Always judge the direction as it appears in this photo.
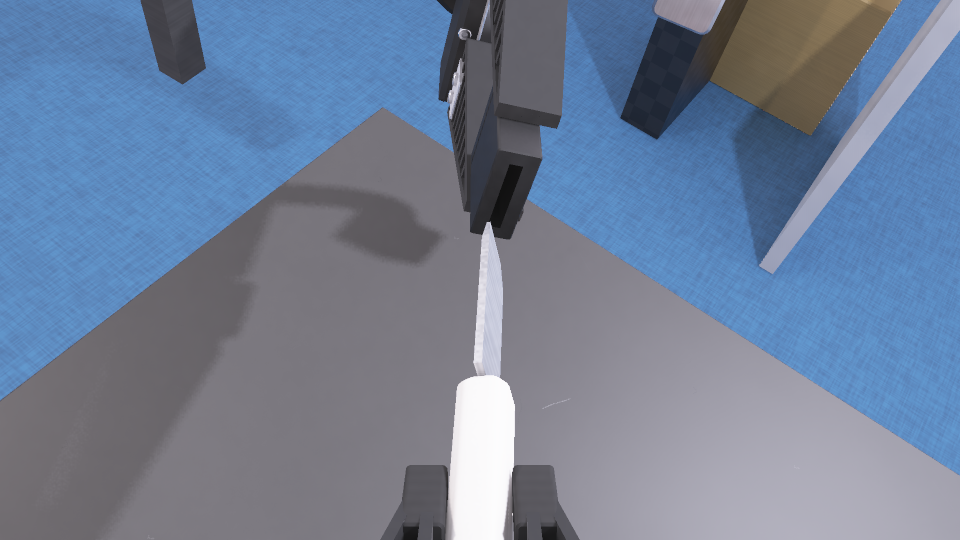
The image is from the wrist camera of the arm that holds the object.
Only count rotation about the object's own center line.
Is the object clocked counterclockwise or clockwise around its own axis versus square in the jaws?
Counterclockwise
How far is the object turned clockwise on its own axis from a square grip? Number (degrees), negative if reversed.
-11
